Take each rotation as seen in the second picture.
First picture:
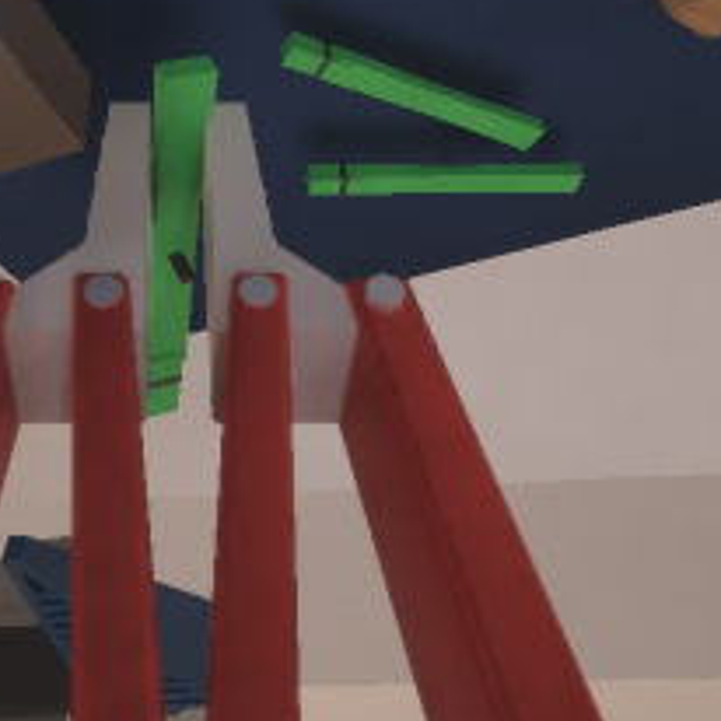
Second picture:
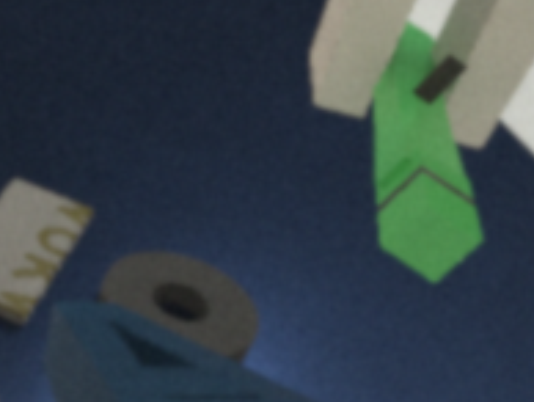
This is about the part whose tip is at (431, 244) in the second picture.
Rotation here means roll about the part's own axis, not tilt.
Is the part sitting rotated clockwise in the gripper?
yes
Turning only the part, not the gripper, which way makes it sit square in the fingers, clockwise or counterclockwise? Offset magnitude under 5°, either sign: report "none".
counterclockwise
